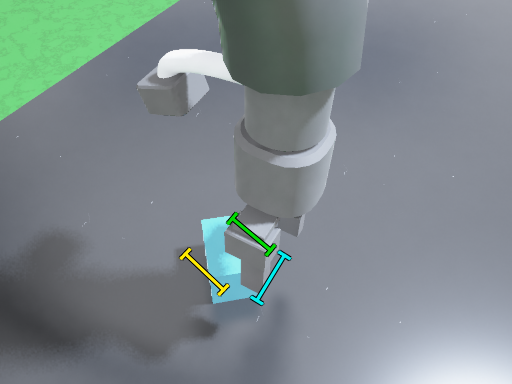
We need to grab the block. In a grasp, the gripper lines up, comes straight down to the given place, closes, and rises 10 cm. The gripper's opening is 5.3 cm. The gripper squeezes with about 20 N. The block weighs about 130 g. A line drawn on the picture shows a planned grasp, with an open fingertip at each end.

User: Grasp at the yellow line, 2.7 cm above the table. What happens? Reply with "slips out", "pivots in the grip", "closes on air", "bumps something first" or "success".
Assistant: bumps something first
